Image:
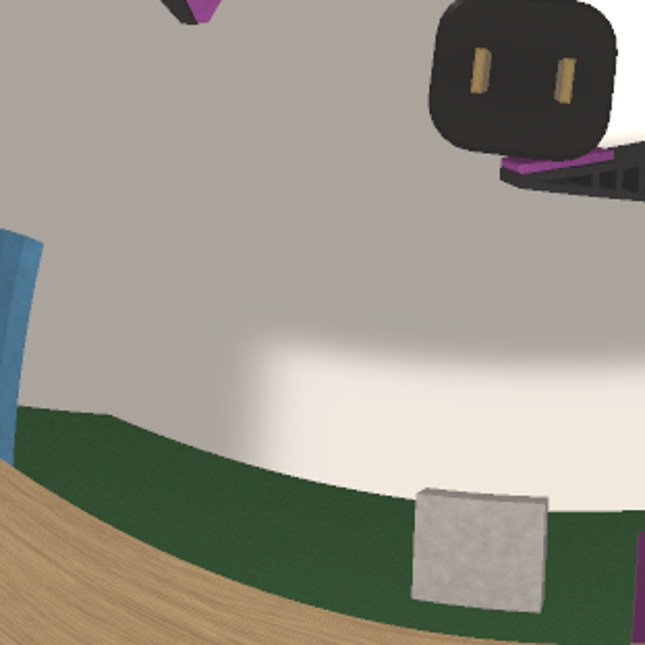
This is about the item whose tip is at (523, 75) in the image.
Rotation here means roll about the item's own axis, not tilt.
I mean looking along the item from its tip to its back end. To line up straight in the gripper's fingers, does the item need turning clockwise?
no

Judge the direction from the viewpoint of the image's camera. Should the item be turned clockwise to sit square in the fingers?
no

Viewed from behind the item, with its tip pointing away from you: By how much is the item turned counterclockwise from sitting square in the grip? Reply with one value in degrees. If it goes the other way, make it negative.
6

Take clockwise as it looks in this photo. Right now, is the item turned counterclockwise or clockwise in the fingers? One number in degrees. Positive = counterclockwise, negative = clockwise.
-6
